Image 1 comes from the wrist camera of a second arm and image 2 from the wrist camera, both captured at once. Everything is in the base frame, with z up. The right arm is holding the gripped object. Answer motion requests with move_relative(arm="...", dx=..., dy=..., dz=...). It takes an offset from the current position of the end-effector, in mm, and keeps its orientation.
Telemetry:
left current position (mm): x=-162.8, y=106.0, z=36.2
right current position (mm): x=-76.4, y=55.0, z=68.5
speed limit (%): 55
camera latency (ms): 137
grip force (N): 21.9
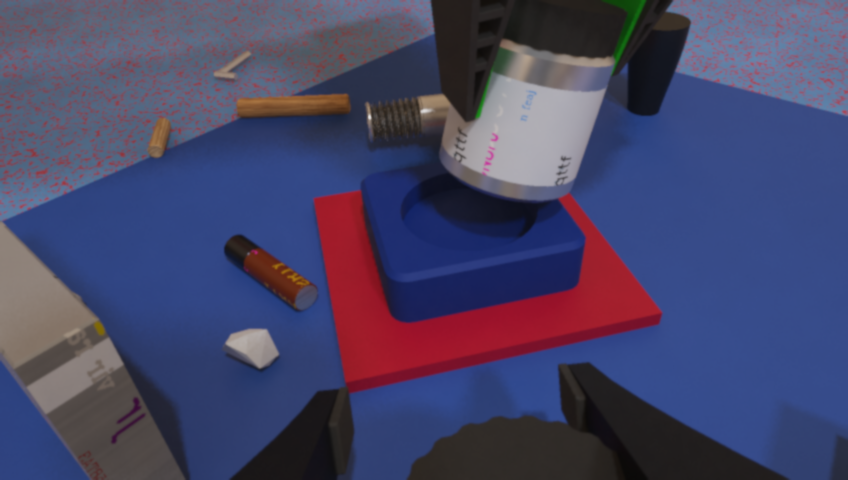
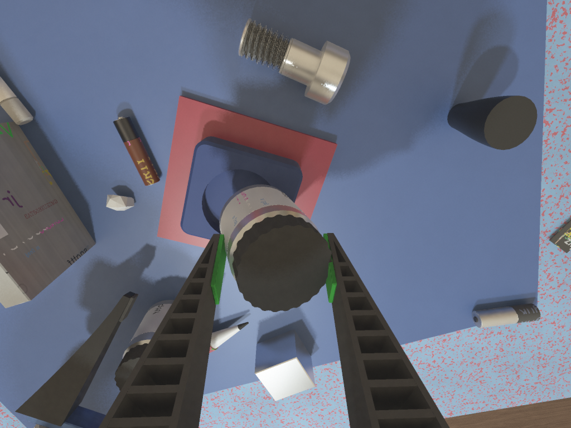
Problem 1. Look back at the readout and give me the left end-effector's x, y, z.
x=-162.8, y=106.0, z=36.2
